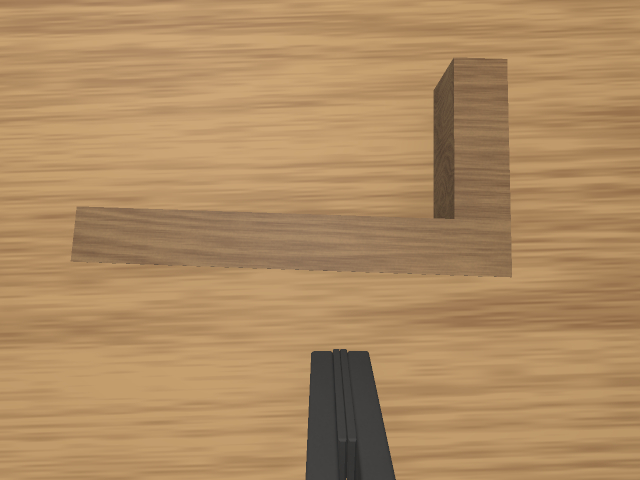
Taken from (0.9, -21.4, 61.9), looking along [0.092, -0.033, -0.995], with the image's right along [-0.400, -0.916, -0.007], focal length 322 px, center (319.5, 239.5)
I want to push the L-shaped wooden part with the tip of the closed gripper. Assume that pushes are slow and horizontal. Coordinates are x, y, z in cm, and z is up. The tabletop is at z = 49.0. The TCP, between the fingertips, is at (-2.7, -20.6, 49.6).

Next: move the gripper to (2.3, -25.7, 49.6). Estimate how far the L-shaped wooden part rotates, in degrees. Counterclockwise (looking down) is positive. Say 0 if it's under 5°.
18

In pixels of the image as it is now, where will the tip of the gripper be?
(408, 192)

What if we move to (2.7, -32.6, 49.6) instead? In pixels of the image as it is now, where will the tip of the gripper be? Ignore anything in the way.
(561, 115)

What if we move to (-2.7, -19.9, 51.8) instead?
(321, 399)

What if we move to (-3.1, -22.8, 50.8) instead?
(407, 363)

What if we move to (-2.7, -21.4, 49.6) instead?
(360, 358)
